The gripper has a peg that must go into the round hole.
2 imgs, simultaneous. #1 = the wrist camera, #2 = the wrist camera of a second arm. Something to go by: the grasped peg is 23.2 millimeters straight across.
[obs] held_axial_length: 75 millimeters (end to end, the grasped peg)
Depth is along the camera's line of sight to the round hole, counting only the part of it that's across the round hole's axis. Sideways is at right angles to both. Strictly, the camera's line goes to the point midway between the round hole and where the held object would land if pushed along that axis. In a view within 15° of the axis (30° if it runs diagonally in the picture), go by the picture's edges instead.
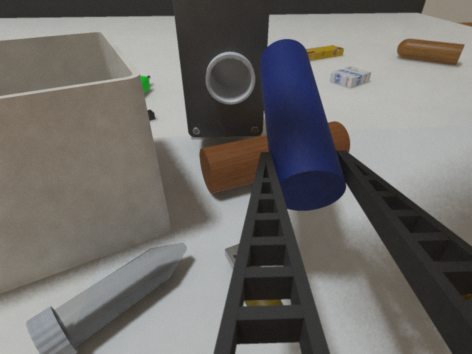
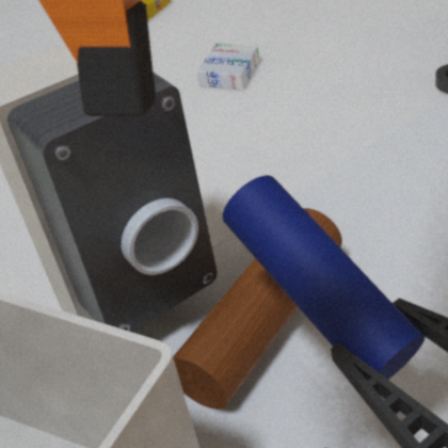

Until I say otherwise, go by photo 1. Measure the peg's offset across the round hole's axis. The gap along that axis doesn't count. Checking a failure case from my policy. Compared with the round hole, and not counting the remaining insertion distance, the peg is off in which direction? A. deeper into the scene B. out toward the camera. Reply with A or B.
B

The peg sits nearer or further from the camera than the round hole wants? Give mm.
Nearer, 7 mm.

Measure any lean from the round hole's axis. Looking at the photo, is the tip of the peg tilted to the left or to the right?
To the right.

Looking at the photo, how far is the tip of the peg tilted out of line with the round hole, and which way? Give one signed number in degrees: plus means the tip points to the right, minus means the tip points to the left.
6°

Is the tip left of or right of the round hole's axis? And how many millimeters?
29 mm right

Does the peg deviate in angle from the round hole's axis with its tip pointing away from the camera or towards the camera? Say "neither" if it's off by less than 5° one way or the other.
towards
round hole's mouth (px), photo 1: (230, 80)
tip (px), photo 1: (283, 62)
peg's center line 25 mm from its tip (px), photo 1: (289, 95)
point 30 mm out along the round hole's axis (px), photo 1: (231, 101)
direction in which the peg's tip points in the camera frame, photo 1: [-0.01, -0.80, 0.60]
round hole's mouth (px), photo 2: (165, 240)
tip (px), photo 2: (250, 200)
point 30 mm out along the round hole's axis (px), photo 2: (213, 284)
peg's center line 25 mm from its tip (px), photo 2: (295, 250)
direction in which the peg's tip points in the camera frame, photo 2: [-0.64, -0.67, 0.37]
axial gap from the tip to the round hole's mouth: 19 mm
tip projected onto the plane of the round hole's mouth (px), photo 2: (218, 176)
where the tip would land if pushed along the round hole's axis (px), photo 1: (277, 52)

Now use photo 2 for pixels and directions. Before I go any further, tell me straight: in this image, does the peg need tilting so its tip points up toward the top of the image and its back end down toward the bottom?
No

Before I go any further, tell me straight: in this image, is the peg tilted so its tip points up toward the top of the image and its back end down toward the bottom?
Yes

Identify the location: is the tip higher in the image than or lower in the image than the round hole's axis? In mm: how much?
29 mm higher

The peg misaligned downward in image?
No
